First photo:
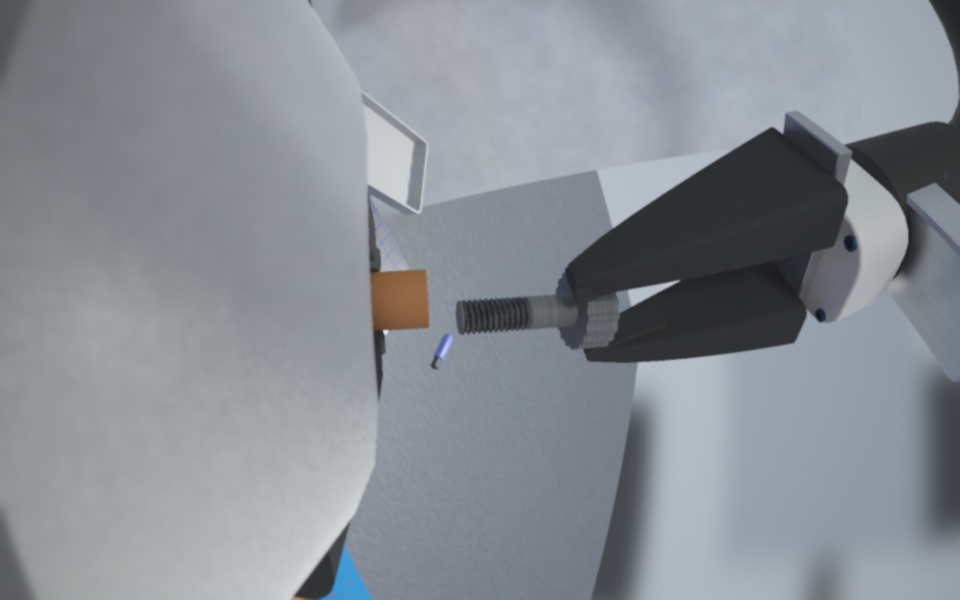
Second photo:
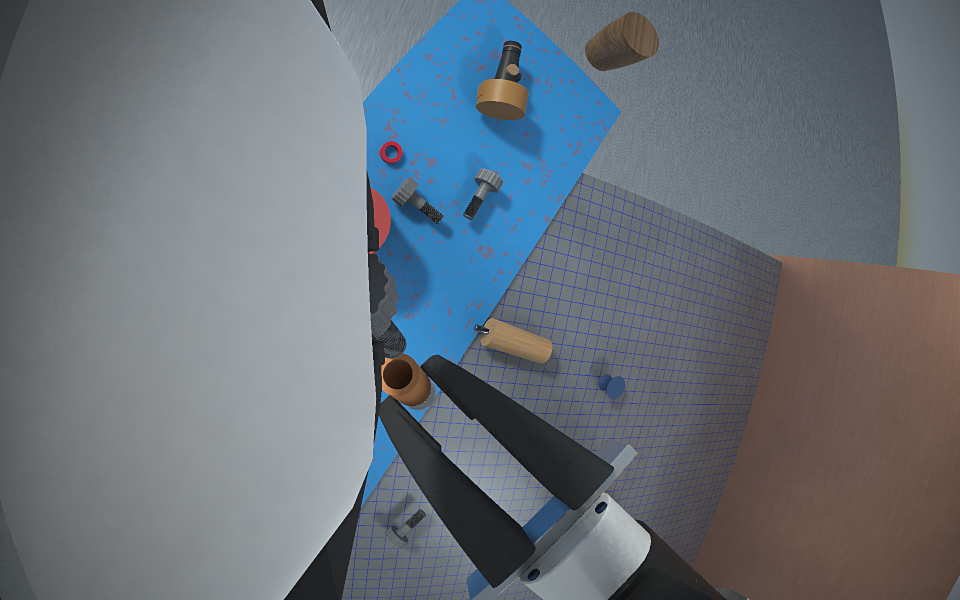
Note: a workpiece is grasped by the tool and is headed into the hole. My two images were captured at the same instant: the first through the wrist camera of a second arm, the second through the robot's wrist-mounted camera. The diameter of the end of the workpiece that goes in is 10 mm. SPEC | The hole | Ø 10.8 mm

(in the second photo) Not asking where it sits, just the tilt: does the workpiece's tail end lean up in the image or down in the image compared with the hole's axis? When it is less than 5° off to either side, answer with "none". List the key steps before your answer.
Tip at (392, 345)
20 mm back along its center line: (373, 323)
If it were straight, that would be at (376, 326)
The difference has a component of 3.1 px up in the image
At about 3.23 px/mm, that's 3.1 / 3.23 = 1.0 mm
Its tail end leans asin(1.0 / 20) = 3° that way, so its tip points down in the image
Final answer: none

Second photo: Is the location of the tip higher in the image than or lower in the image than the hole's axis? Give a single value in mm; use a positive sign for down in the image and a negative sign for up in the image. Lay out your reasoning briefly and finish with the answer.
Tip at (392, 345), hole at (397, 374)
Gap along the axis ≈ 8.7 mm
Pushed straight in, it lands at (398, 352)
Its miss has a component of 22.0 px up in the image
Scale that way ≈ 2.76 px/mm
Offset = 22.0 / 2.76 = 8.0 mm
Final answer: -8.0

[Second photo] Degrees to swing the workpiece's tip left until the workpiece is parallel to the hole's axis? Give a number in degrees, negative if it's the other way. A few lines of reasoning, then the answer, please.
Tip at (392, 345)
20 mm back along its center line: (373, 323)
If it were straight, that would be at (376, 326)
The difference has a component of 3.4 px left
At about 3.23 px/mm, that's 3.4 / 3.23 = 1.1 mm
Its tail end leans asin(1.1 / 20) = 3° that way, so its tip points right
Final answer: 3
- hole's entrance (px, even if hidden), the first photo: (426, 298)
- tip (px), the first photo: (458, 317)
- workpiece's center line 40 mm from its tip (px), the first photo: (588, 308)
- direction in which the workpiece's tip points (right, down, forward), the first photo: [-0.97, 0.06, -0.23]
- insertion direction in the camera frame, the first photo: [-0.99, 0.05, -0.16]
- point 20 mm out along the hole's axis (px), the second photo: (382, 360)
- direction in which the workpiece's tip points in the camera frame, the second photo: [0.11, 0.41, 0.90]
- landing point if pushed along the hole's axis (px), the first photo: (427, 319)

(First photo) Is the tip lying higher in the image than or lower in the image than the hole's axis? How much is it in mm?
lower, 5.6 mm
